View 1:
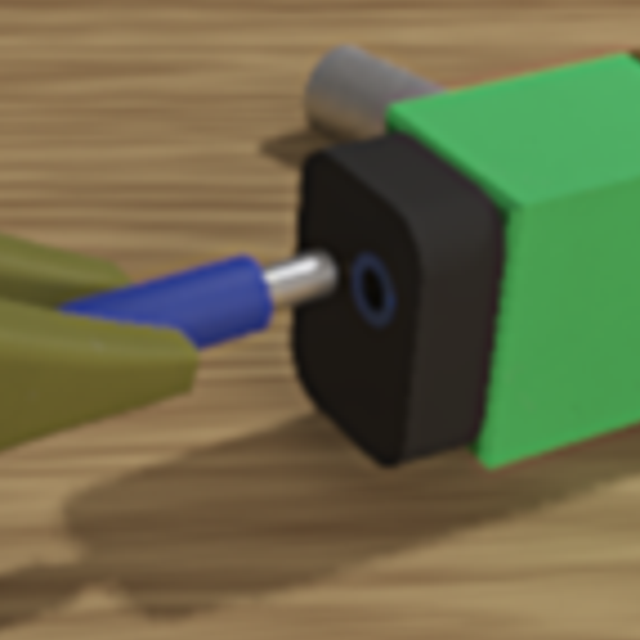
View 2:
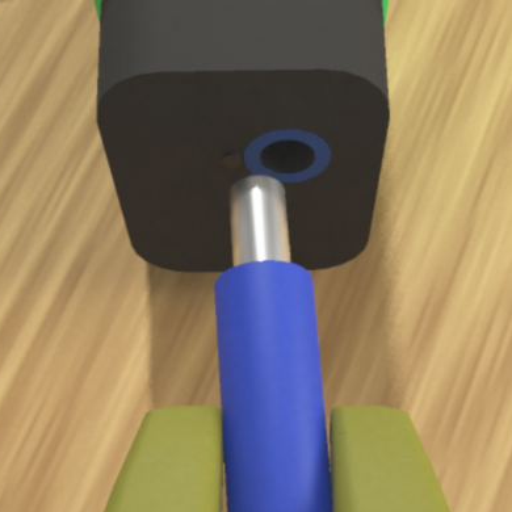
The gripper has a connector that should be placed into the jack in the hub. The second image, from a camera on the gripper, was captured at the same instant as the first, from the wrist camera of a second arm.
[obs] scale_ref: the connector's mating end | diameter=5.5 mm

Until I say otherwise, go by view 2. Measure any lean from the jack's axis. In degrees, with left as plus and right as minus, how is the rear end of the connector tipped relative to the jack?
-3°

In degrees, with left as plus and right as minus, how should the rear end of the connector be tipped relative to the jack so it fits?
+3°

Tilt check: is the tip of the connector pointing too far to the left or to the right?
left

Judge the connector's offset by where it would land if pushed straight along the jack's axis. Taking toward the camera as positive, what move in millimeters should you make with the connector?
-2.1 mm

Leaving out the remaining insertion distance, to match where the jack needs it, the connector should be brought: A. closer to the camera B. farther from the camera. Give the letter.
B

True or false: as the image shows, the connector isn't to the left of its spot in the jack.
False
